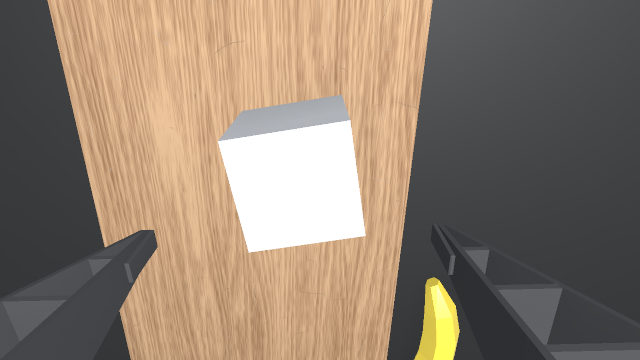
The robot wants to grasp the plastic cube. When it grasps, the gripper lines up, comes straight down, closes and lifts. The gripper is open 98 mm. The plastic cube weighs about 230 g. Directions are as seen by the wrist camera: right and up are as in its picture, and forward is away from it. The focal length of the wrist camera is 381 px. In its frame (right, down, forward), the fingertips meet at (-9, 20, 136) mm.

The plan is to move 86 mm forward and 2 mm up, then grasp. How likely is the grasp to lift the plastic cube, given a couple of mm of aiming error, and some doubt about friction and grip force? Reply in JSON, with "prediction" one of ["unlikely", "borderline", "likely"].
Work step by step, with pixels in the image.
Open fingertips: (219, 212) and (387, 208)
Their height above the table: 41 mm
Way in: clear.
The fingers overlap it by 23 mm from their tips.
Width at the pads: 64 mm
Once gripped, the pads press on it about 5° from head-on.
Weight: about 230 g
Center of mass: (298, 168), 23 mm horizontally from the middle of where it's gripped
The pads can hold that.
Answer: {"prediction": "likely"}

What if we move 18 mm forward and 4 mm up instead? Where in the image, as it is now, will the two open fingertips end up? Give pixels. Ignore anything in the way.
(175, 220) and (417, 215)
